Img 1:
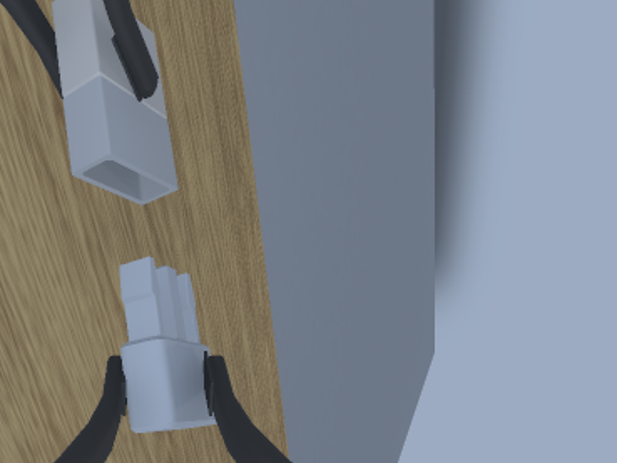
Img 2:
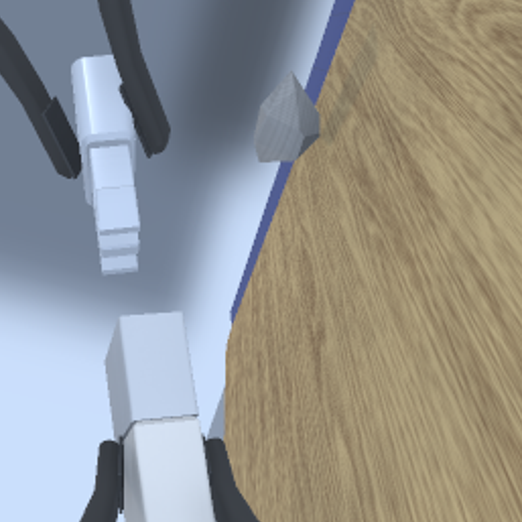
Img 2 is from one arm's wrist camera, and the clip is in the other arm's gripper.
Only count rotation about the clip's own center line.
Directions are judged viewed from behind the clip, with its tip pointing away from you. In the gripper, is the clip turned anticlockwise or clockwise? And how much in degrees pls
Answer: Anticlockwise, 29°
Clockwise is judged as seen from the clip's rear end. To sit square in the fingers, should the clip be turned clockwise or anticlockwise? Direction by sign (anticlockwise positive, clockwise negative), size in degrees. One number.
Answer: -29
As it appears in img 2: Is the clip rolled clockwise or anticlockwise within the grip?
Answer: Clockwise
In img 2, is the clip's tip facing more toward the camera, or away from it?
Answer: Toward
